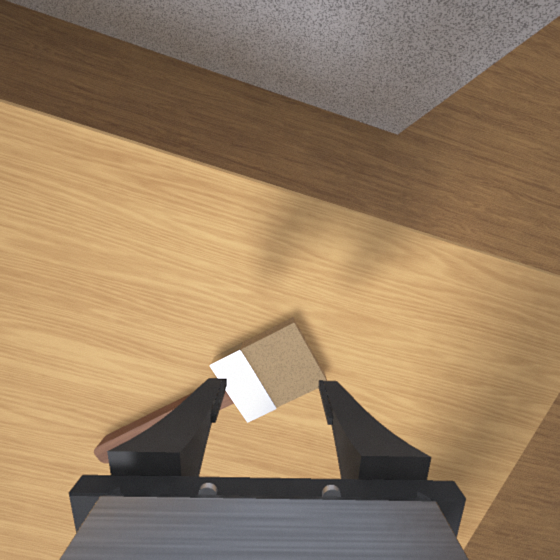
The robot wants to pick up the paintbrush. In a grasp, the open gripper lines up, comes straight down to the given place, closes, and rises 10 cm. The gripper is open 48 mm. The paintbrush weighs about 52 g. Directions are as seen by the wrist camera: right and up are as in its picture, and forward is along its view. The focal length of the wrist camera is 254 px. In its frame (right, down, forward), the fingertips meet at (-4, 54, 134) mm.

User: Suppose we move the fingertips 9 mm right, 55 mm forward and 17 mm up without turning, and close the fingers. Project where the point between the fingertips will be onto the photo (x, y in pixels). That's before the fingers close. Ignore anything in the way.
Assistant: (287, 329)

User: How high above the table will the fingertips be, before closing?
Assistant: 8 mm

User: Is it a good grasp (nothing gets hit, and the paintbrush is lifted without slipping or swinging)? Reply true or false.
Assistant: false
